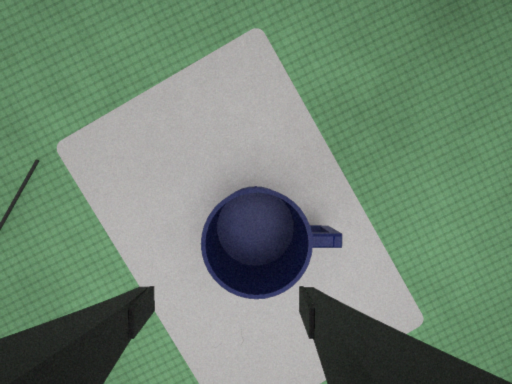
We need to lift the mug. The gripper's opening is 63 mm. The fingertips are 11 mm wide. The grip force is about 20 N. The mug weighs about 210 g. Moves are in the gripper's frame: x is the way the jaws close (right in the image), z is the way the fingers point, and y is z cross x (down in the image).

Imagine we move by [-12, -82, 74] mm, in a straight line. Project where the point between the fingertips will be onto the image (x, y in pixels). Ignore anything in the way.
[219, 137]

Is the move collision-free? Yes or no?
Yes
